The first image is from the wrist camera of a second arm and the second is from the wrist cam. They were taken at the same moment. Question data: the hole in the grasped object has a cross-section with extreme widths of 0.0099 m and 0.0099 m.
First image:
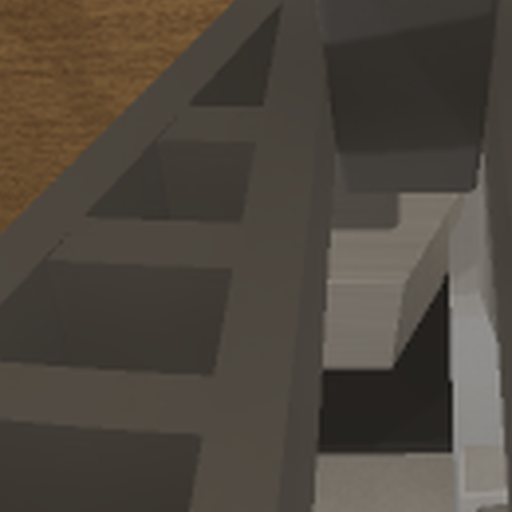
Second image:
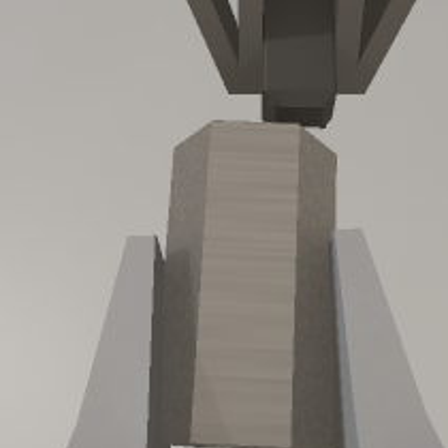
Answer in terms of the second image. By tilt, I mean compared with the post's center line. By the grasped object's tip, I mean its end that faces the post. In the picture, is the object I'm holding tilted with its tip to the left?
No
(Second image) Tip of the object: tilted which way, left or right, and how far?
3° to the right
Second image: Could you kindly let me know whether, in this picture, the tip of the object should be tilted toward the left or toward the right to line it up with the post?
The tip should be tilted toward the left.
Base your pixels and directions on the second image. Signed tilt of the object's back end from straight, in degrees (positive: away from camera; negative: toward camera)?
+3°
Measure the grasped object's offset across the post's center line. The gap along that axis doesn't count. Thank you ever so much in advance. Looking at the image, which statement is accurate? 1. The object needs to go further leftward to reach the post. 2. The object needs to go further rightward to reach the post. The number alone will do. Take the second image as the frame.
2
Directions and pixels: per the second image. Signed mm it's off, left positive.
6 mm
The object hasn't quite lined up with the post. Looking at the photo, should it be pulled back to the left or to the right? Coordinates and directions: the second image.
It should be pulled back to the right.
